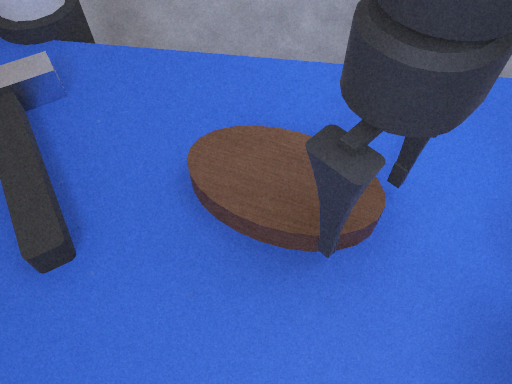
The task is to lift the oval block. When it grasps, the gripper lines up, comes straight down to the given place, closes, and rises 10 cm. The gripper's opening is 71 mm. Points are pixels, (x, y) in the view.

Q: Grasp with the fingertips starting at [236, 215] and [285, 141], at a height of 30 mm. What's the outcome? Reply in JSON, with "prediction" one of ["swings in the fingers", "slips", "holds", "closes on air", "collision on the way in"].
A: {"prediction": "closes on air"}
